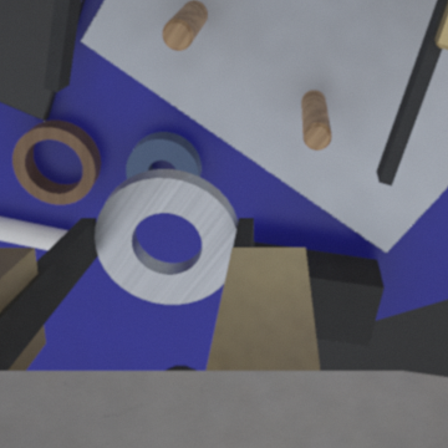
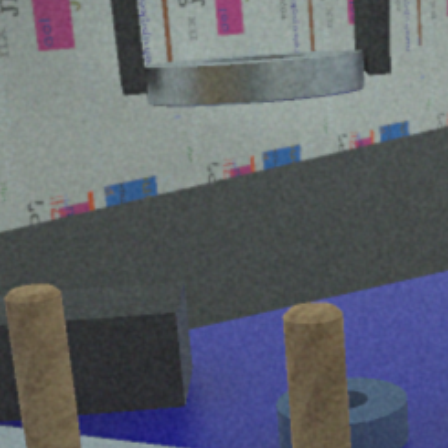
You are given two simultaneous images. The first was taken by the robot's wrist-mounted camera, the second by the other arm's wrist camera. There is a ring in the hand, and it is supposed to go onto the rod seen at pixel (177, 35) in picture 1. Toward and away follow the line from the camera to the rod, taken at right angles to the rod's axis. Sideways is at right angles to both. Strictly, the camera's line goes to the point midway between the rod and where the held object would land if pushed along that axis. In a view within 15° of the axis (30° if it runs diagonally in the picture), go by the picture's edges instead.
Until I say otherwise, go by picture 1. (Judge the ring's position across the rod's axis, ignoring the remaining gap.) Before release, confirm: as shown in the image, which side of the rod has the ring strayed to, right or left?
Right

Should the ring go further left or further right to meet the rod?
left

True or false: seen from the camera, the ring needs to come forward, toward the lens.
True

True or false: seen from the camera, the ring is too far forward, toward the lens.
False

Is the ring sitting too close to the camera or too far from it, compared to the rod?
Too far
